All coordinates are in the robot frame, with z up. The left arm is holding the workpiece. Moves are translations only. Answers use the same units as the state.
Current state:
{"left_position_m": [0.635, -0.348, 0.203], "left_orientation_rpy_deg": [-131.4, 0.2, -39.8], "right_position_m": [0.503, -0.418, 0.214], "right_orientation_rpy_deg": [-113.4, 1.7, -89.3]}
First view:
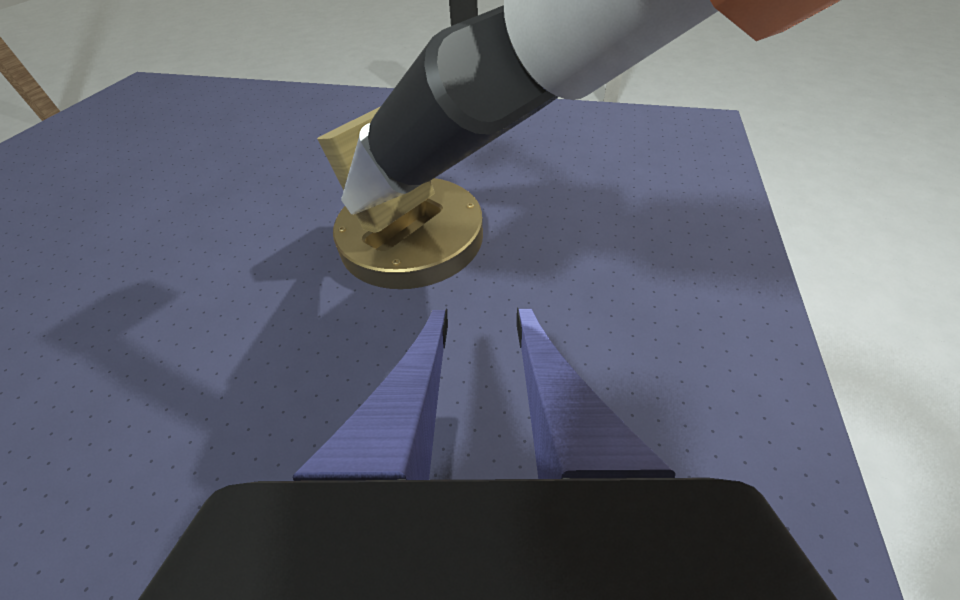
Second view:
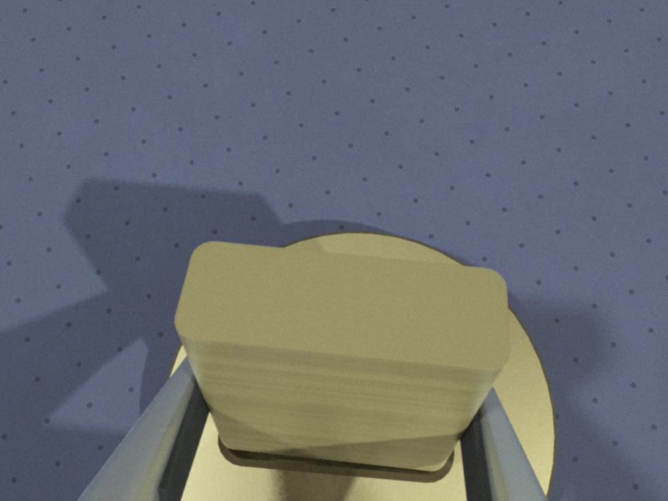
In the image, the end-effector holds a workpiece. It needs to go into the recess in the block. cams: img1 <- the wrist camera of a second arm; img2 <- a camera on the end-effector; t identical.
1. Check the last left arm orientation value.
[-131.4, 0.2, -39.8]
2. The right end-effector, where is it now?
[0.503, -0.418, 0.214]
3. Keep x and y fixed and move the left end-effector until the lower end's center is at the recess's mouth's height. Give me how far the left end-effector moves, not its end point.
[0.000, 0.000, -0.012]
